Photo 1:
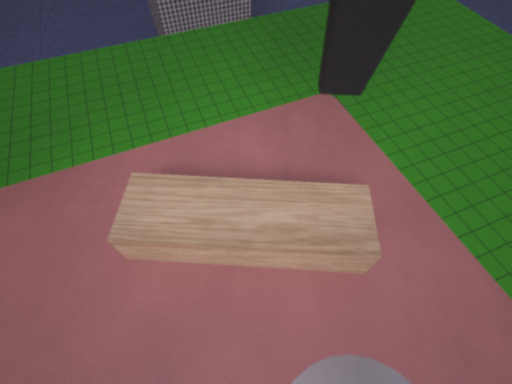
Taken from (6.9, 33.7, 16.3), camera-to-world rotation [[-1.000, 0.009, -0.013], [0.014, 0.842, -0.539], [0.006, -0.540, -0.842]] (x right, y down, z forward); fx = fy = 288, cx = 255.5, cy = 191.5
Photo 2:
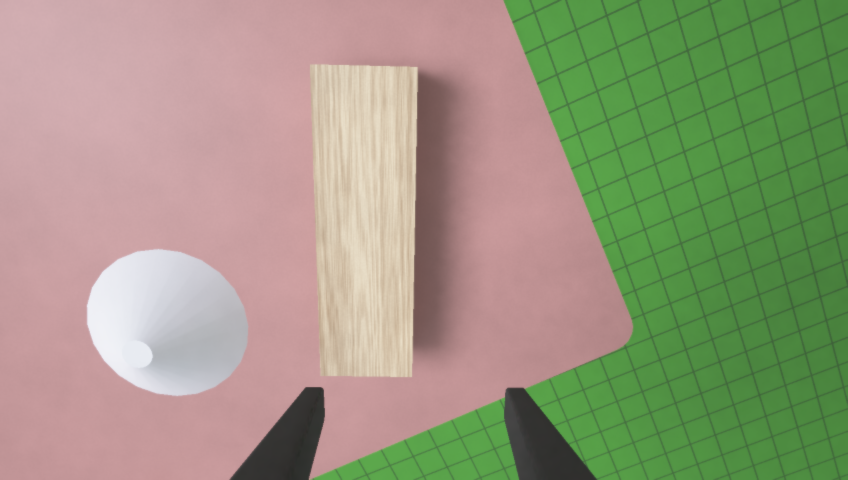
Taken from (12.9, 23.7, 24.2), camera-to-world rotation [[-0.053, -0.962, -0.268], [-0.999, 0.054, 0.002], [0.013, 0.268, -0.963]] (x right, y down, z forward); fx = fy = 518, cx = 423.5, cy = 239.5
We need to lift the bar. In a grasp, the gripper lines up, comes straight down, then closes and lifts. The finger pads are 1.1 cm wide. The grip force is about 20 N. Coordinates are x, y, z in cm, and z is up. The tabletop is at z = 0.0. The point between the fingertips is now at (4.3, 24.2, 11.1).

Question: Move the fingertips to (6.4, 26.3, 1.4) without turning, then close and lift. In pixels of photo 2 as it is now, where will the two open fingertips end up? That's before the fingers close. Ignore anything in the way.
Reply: (311, 243) and (424, 244)

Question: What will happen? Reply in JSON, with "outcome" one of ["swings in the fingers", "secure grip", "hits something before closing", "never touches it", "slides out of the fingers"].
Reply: {"outcome": "secure grip"}

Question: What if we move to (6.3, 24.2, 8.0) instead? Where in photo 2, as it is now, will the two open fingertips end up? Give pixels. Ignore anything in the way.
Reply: (334, 298) and (488, 299)

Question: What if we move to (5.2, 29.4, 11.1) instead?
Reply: (137, 385) and (321, 385)
